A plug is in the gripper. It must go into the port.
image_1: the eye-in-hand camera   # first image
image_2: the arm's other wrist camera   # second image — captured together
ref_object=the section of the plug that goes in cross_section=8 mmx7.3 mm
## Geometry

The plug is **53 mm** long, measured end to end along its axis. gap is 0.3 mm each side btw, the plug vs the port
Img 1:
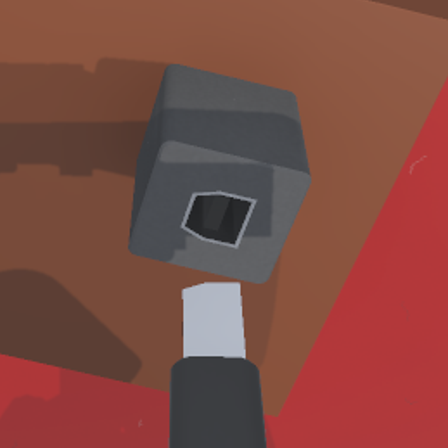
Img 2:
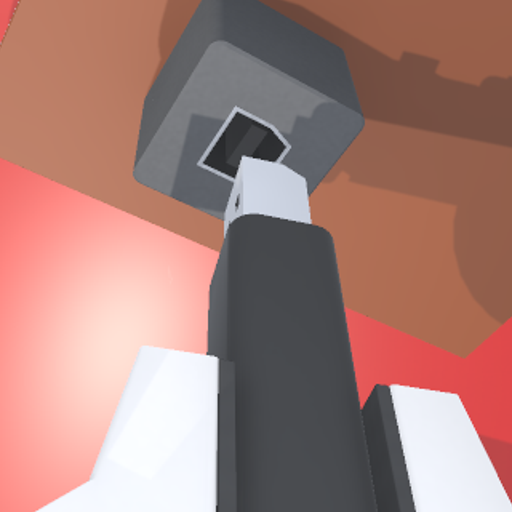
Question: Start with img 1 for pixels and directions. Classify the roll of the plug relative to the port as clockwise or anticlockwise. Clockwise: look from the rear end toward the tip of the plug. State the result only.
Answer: Anticlockwise
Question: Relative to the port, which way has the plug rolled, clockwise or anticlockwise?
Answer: Anticlockwise
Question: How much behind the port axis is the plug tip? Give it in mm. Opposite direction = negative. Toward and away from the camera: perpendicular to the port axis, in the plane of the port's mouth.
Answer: 2.9
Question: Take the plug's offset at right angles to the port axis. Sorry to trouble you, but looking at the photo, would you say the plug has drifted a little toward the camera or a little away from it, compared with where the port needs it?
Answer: away
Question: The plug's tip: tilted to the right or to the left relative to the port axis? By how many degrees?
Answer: Left, 1 degree
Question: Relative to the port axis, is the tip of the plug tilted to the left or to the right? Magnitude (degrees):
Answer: Left, 1 degree
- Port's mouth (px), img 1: (216, 217)
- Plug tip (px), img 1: (211, 303)
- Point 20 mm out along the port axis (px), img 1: (220, 342)
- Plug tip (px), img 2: (265, 191)
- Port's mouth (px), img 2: (246, 151)
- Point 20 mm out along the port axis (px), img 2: (252, 256)
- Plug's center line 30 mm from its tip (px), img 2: (278, 417)
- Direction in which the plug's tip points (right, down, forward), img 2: [-0.01, -0.62, 0.79]
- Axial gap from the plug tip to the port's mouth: 12.1 mm
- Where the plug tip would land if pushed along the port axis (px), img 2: (260, 133)
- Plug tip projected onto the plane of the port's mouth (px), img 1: (210, 232)
